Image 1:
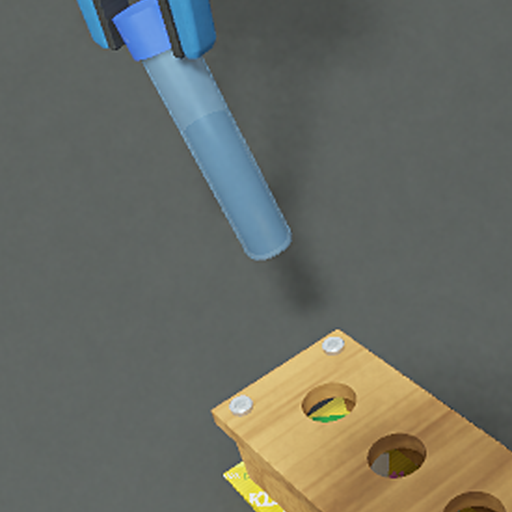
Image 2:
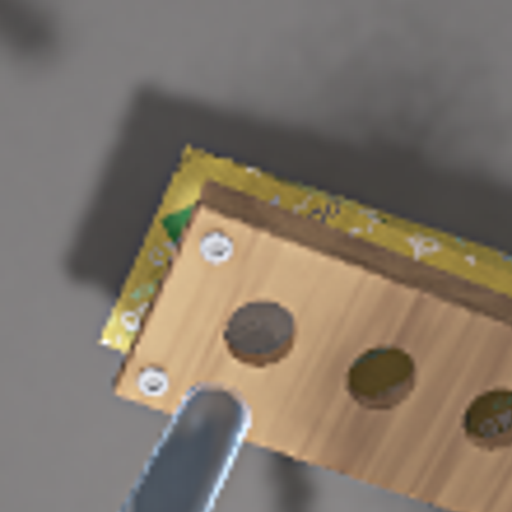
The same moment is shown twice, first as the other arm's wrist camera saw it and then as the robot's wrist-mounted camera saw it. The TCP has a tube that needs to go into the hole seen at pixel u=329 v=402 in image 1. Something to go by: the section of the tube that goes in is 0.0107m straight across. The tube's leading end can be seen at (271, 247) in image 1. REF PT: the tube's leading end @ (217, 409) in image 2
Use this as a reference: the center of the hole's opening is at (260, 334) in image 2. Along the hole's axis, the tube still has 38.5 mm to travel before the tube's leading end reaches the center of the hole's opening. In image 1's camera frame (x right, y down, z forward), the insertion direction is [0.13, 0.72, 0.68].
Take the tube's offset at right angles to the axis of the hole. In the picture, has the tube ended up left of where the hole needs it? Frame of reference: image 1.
Yes
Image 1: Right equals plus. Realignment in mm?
3.9 mm
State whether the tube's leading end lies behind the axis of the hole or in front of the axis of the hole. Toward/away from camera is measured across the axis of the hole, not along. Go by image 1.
behind
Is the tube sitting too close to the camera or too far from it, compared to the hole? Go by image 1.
Too far
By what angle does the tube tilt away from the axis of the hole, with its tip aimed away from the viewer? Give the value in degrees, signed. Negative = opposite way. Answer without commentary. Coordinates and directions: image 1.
-11.0
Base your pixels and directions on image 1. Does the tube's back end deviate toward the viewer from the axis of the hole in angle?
no
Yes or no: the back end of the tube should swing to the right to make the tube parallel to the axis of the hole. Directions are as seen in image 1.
yes
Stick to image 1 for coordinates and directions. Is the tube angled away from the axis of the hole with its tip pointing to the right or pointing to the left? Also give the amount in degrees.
right, 12.0°
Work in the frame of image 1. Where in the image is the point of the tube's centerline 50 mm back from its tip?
(154, 25)
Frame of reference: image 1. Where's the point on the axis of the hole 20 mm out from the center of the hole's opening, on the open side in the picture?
(313, 338)
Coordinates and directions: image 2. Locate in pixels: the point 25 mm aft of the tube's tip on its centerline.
(174, 493)
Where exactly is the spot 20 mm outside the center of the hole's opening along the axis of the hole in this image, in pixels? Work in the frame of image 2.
(270, 386)
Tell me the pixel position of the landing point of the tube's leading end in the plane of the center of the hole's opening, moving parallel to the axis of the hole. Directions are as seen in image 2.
(205, 304)
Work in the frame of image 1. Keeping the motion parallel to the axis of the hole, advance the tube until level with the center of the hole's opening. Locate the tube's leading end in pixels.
(305, 376)
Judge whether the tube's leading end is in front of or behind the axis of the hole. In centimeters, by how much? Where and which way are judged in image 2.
in front, 0.74 cm
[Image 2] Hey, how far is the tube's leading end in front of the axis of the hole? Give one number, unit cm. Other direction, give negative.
0.74
